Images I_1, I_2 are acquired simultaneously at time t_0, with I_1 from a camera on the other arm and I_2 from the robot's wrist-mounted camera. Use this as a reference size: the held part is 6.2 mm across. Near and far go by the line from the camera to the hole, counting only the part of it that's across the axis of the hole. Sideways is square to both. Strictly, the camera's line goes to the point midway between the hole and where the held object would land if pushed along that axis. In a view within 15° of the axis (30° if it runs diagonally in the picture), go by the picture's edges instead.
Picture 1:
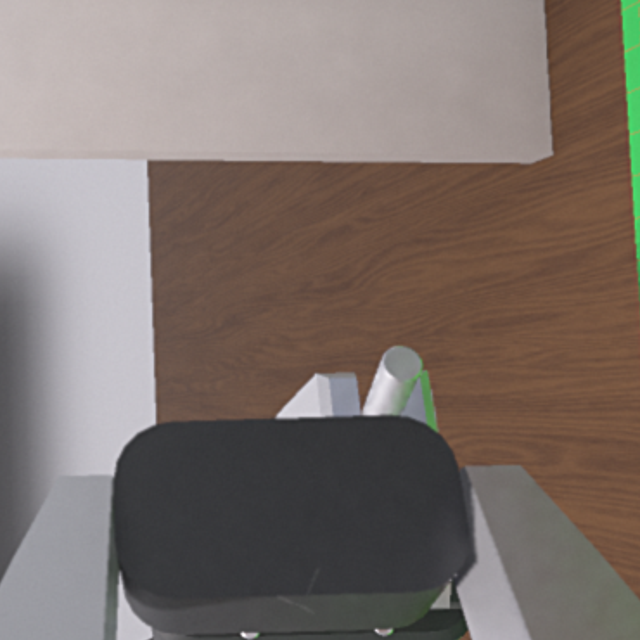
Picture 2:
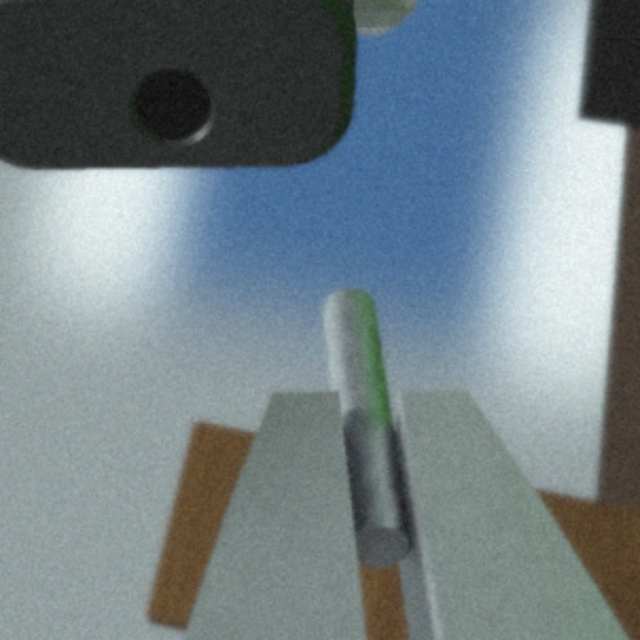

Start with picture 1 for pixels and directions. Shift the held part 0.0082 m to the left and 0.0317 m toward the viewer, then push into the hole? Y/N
Yes. It's already straight, so go ahead.
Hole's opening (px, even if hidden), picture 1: (286, 530)
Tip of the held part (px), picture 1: (402, 363)
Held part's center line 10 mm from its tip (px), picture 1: (391, 390)
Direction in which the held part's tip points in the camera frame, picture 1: [-0.04, -0.46, -0.89]
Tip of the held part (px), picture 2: (349, 307)
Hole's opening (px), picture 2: (172, 108)
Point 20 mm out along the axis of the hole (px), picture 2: (165, 204)
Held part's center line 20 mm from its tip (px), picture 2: (363, 423)
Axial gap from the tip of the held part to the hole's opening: 0.0009 m
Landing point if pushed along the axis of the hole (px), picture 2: (348, 303)
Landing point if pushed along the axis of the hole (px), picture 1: (403, 360)
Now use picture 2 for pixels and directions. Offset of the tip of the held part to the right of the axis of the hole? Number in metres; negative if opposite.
0.0188
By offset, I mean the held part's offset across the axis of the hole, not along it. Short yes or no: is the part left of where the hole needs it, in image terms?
No
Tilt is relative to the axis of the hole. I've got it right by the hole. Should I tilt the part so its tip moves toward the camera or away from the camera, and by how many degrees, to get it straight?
Tip away from the camera, 1.8°
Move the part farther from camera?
No
